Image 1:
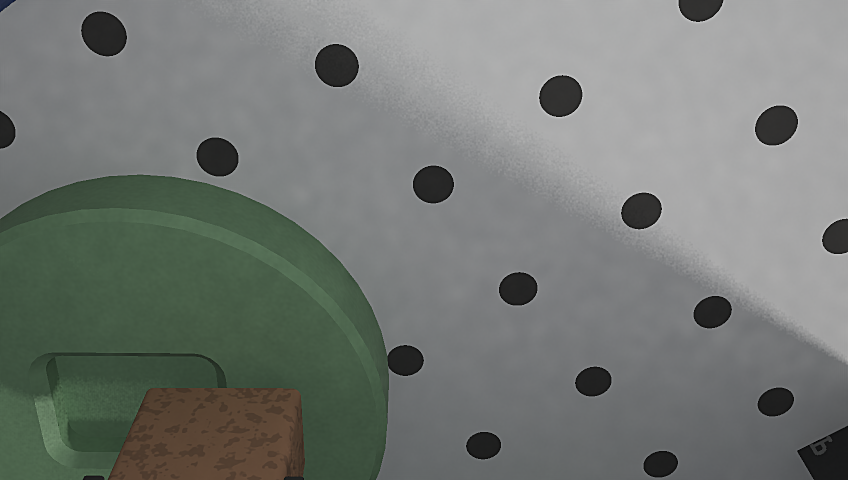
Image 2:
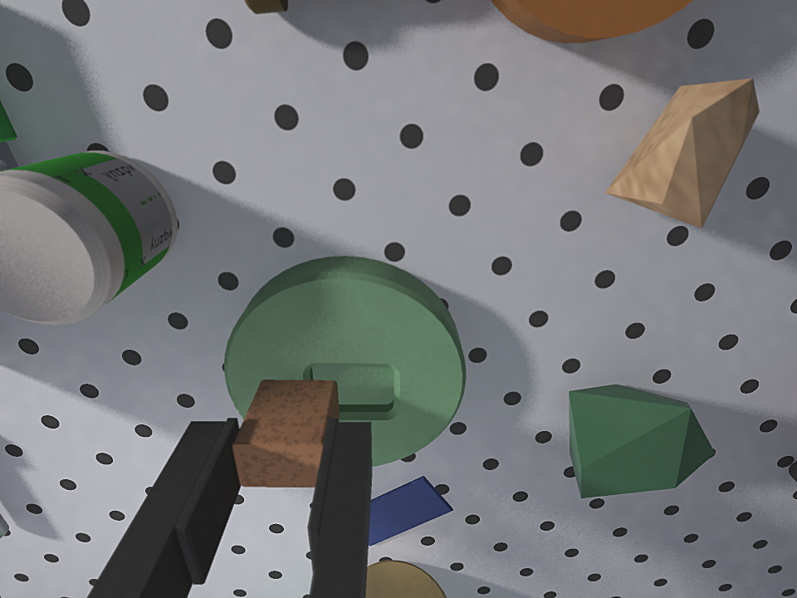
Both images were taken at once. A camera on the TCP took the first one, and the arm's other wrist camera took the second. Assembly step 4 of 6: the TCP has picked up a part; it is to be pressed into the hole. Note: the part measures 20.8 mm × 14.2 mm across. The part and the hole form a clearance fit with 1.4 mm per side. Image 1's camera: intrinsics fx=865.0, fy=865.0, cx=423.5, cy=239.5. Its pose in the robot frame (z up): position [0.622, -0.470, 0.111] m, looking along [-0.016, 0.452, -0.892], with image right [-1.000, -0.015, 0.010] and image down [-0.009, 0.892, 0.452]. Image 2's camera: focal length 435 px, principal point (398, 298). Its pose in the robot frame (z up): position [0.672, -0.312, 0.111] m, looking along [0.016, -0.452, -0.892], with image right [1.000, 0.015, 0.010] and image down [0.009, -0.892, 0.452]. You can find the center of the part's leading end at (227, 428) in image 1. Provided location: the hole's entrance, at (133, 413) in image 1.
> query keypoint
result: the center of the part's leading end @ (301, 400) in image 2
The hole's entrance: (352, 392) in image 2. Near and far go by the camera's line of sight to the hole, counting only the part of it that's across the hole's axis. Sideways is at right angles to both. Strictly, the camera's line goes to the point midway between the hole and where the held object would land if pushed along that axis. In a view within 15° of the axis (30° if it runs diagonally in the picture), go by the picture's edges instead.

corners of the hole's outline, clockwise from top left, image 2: (308, 367), (394, 368), (393, 416), (312, 415)
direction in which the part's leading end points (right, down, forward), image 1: [-0.01, -0.45, 0.89]
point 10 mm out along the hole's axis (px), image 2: (349, 417)
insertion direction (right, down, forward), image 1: [-0.01, -0.45, 0.89]
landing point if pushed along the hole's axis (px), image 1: (232, 413)
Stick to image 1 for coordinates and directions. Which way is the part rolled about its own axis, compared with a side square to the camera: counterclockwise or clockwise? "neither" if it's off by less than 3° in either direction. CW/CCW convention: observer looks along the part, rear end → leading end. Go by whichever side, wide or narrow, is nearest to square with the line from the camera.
counterclockwise
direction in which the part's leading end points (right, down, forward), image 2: [-0.01, -0.45, 0.89]
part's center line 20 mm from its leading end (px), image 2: (284, 455)
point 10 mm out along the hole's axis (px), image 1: (111, 461)
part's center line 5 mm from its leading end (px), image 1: (220, 452)
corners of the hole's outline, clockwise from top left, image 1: (37, 362), (211, 363), (222, 460), (59, 459)
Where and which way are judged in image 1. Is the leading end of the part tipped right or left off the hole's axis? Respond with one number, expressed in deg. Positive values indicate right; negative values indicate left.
0
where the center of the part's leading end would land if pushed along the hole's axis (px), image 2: (303, 392)
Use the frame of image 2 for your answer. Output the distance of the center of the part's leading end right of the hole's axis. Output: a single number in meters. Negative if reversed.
-0.0136
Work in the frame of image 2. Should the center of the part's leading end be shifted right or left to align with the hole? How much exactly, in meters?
right, 0.0136 m
